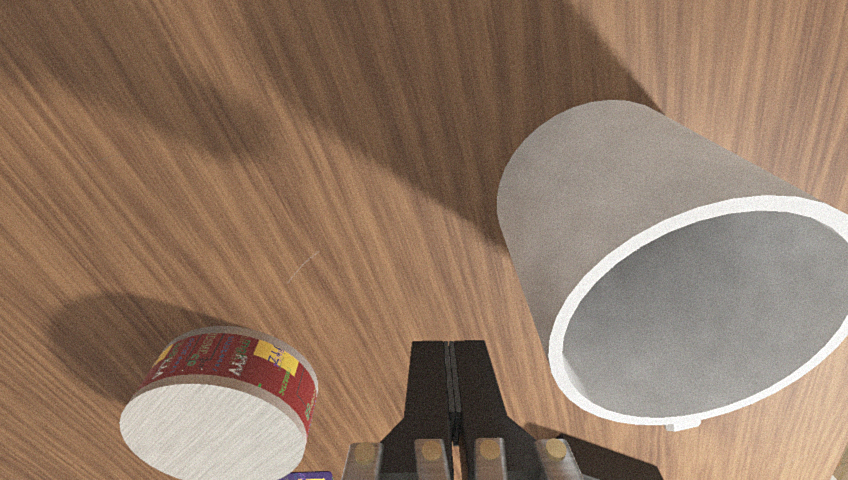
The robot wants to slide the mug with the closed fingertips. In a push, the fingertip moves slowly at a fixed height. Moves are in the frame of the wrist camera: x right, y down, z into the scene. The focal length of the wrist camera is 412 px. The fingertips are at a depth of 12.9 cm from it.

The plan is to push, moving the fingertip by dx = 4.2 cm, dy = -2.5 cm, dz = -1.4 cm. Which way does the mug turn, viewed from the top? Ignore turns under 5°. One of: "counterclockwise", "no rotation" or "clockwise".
clockwise

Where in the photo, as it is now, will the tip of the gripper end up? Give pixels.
[601, 285]

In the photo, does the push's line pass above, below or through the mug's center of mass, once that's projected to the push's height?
Above it

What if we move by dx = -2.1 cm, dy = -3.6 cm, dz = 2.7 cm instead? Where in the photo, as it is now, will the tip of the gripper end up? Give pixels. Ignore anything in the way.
[387, 241]

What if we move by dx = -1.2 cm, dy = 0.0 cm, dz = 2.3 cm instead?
[412, 340]

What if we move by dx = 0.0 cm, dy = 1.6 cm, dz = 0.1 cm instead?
[447, 409]

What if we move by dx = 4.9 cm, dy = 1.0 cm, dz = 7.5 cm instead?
[537, 335]
